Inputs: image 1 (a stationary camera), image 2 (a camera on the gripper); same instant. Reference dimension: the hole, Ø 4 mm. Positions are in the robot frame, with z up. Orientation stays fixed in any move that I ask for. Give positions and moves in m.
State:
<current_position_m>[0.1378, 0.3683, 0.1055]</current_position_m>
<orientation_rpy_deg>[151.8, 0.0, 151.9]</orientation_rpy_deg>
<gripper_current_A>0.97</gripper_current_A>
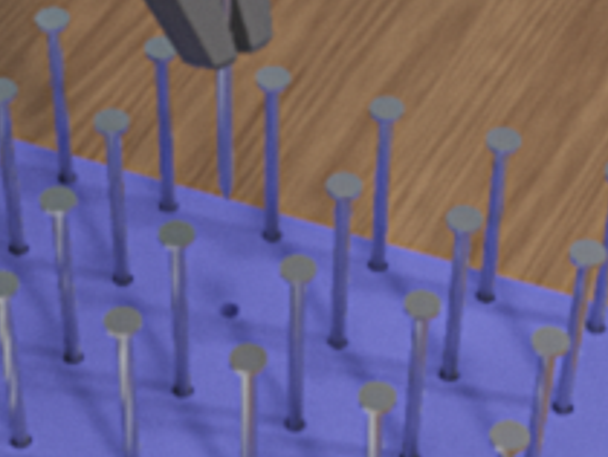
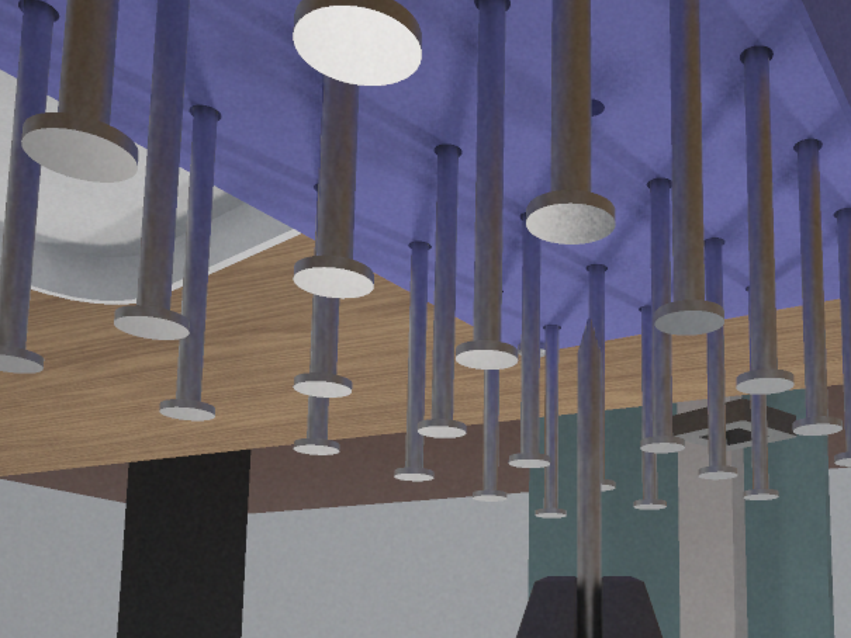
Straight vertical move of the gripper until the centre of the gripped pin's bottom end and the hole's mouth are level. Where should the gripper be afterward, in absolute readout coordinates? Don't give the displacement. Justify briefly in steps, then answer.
Now at [0.1378, 0.3683, 0.1055]
Move by [0.0000, 0.0000, -0.0285]
x: 0.1378 + 0.0000 = 0.1378
y: 0.3683 + 0.0000 = 0.3683
z: 0.1055 - 0.0285 = 0.0770
Final answer: [0.1378, 0.3683, 0.0770]
